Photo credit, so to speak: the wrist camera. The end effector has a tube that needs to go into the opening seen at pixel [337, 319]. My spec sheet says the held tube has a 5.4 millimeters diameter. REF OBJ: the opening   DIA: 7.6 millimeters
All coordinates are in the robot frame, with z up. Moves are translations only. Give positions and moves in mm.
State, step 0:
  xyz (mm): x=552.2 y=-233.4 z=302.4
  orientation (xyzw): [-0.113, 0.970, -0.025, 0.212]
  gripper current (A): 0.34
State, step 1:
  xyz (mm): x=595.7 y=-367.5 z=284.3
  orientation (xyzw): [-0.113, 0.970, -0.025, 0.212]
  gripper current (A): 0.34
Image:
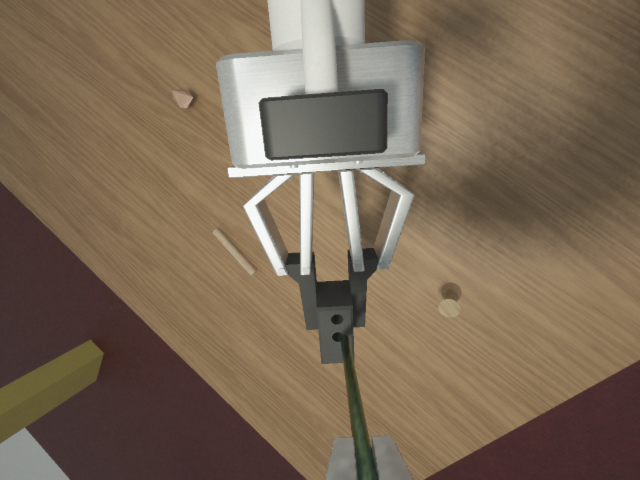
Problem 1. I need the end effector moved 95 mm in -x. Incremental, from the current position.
x=-95.0 y=0.0 z=0.0
